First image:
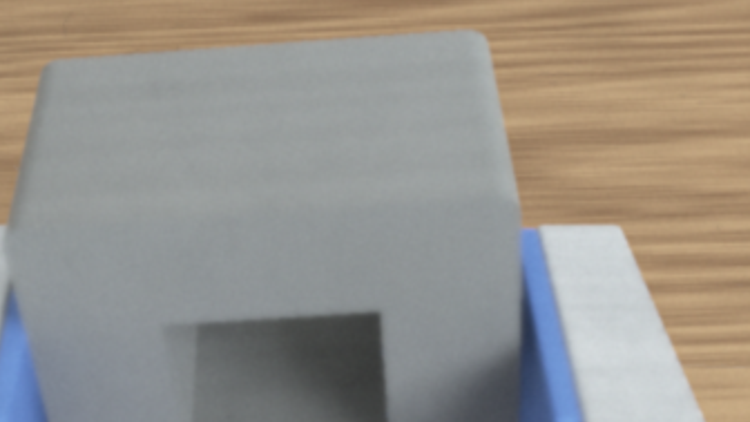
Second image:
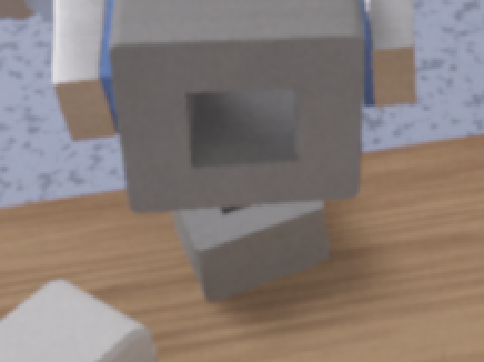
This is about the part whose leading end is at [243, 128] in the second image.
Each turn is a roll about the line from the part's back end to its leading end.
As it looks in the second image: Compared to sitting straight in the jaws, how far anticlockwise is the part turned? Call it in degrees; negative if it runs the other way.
-5

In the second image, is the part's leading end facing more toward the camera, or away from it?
Toward

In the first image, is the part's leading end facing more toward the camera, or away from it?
Away

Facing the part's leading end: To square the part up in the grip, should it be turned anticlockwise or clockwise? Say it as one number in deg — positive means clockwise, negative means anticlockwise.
-5

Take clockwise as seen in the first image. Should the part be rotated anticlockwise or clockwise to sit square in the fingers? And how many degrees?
5° clockwise
